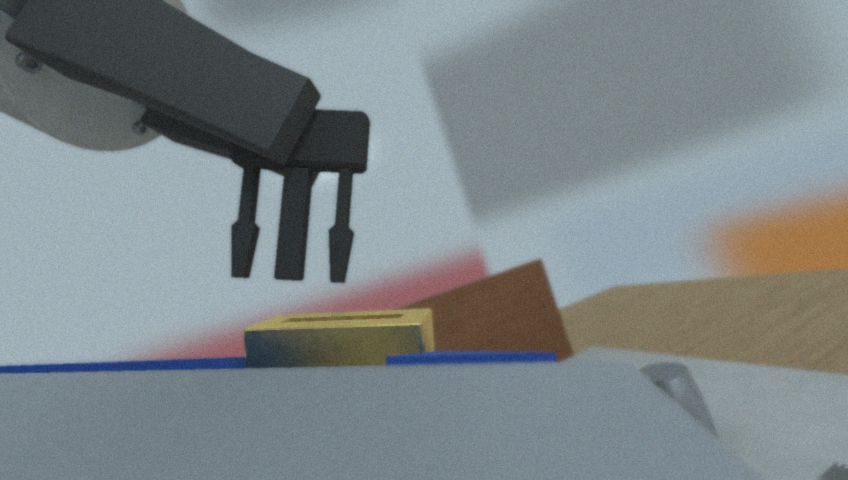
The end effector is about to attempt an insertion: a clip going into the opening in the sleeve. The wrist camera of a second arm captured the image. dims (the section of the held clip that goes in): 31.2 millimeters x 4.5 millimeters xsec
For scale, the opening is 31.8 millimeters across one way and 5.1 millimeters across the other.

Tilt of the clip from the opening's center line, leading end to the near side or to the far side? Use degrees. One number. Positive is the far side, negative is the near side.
-5.5

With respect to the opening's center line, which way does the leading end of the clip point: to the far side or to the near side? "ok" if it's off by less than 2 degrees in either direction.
Near side

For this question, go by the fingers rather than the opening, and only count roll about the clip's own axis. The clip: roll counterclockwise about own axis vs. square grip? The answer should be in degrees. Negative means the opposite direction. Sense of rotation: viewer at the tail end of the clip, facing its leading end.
6.0

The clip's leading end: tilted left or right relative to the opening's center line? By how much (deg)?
Left, 8.4 degrees

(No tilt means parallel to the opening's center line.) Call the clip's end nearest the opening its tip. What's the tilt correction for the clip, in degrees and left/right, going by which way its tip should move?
8.4° right

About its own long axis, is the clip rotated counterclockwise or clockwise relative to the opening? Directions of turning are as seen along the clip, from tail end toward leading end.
Counterclockwise

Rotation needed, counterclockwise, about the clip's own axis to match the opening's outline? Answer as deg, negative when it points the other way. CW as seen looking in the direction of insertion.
-6.9
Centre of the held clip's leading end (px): (288, 280)
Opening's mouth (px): (342, 318)
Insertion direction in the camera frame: [0.07, 1.00, 0.01]
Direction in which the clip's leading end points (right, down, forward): [-0.05, 0.99, -0.12]
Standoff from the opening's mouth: 11 mm
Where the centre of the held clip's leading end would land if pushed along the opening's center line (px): (291, 322)
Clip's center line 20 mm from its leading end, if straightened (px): (283, 202)
